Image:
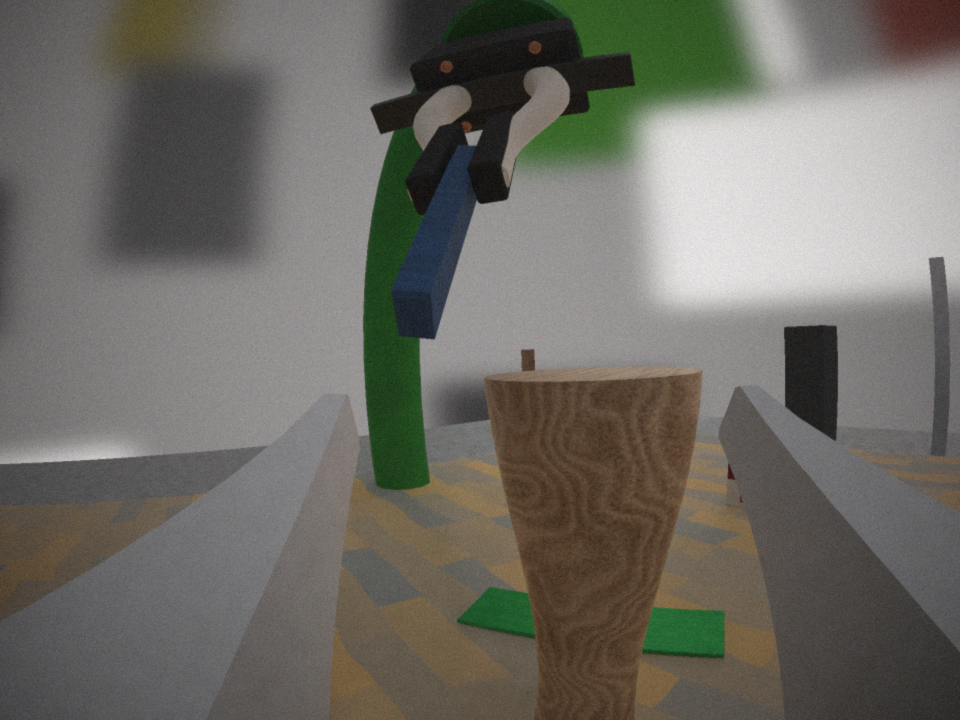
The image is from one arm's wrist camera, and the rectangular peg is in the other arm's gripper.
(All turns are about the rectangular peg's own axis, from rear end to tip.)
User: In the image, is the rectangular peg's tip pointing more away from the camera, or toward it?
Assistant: toward
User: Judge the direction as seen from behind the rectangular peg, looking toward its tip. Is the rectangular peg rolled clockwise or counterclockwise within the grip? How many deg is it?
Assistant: counterclockwise, 15 degrees
